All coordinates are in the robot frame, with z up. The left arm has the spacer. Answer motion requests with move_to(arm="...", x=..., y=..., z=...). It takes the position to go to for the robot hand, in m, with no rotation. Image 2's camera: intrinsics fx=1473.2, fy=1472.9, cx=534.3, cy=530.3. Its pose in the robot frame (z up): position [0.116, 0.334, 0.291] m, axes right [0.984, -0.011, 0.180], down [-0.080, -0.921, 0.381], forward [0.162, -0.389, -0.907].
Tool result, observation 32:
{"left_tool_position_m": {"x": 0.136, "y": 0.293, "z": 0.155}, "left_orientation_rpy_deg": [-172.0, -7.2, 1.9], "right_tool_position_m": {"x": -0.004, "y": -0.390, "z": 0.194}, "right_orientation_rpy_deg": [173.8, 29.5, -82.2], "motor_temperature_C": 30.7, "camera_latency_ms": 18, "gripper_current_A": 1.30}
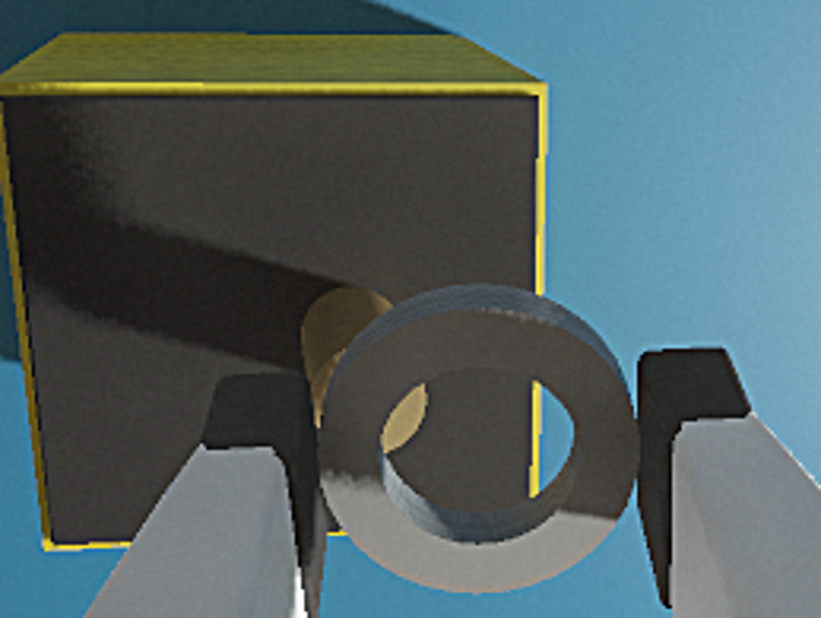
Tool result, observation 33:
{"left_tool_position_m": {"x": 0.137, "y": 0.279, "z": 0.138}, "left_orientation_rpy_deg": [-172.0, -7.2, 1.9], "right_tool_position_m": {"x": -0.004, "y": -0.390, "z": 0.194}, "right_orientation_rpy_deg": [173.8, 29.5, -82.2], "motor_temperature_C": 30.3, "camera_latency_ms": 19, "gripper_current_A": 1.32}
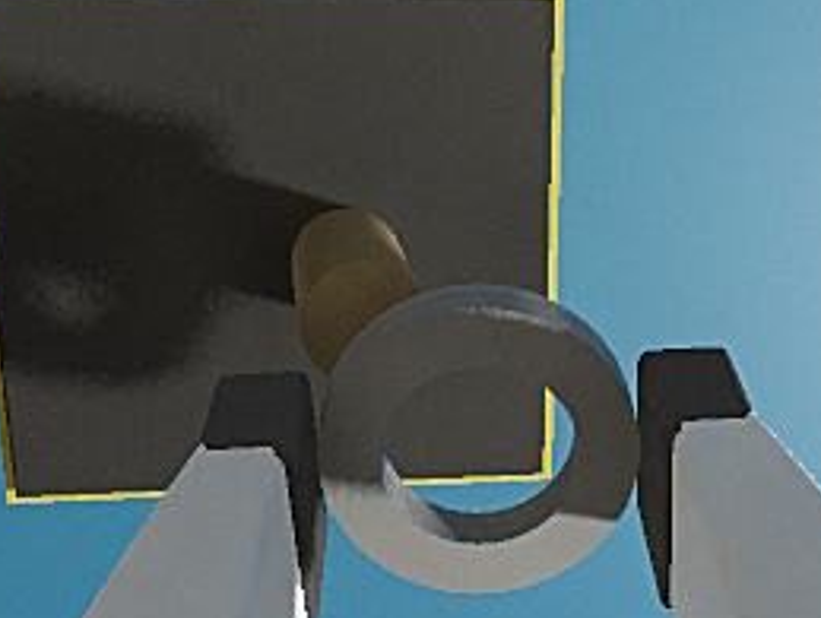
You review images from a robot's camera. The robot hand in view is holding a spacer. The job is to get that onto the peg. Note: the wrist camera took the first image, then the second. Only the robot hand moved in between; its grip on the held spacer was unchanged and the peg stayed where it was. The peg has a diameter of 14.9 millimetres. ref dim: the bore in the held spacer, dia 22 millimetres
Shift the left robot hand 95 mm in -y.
move_to(arm="left", x=0.137, y=0.184, z=0.138)
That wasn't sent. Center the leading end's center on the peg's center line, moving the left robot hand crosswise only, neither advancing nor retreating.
move_to(arm="left", x=0.125, y=0.290, z=0.138)
